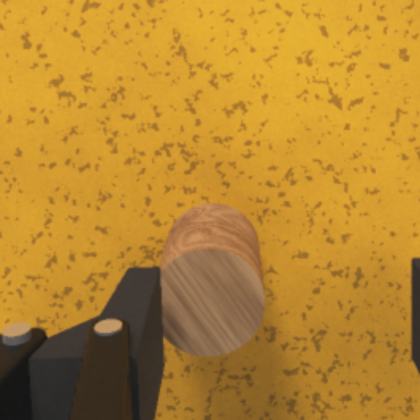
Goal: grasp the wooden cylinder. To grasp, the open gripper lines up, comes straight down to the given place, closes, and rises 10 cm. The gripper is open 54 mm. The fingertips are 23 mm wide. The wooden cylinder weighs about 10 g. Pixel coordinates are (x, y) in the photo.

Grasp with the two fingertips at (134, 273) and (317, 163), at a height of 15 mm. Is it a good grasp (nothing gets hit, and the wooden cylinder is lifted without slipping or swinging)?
Yes
